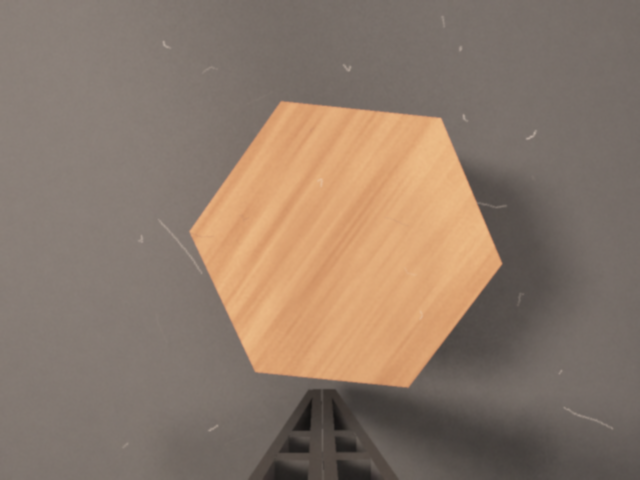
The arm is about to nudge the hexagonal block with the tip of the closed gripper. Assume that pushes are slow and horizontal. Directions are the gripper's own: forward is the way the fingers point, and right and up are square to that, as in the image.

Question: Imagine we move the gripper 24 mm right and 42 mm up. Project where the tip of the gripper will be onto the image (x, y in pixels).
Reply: [402, 260]

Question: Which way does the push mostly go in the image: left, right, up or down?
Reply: up

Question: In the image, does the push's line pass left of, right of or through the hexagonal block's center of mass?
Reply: Right of it

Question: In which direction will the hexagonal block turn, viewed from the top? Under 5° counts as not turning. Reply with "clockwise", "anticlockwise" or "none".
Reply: anticlockwise

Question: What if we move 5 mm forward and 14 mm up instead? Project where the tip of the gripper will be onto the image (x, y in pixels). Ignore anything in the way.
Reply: [321, 351]

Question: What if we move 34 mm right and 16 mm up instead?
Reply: [437, 348]
